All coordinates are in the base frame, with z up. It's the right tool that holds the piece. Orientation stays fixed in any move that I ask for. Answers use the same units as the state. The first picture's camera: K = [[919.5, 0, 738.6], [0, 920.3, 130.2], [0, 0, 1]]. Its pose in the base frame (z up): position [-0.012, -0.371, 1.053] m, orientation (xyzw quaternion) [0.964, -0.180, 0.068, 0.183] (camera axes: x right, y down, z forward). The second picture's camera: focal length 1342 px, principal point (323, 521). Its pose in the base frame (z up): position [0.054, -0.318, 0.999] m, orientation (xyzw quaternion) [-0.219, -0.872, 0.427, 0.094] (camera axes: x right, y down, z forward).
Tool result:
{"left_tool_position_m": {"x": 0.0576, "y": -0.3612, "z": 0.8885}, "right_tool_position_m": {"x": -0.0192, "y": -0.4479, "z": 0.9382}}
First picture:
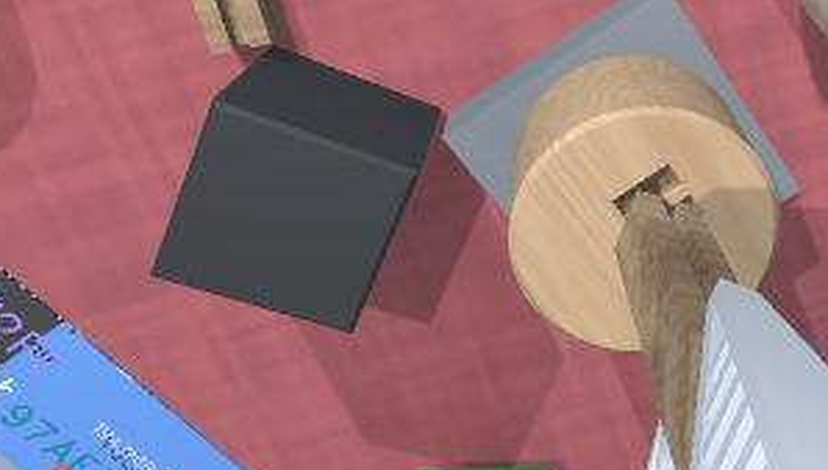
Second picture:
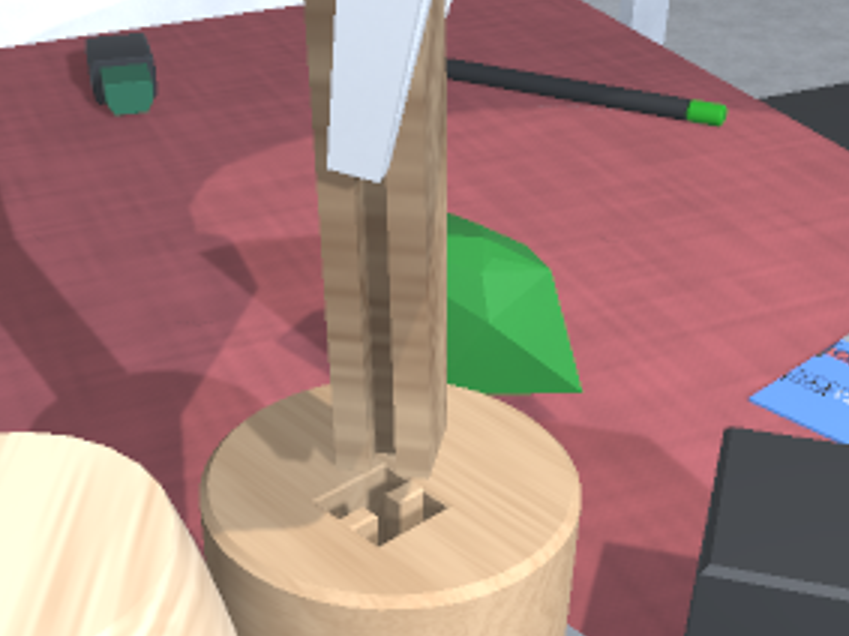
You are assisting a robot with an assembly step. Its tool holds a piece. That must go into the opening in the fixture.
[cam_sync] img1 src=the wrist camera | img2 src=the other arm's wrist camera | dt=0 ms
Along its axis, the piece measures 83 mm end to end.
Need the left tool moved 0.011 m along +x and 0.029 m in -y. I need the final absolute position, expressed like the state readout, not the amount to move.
{"x": 0.0686, "y": -0.3902, "z": 0.8885}

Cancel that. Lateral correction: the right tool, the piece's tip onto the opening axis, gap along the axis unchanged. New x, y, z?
{"x": -0.0179, "y": -0.4487, "z": 0.9382}
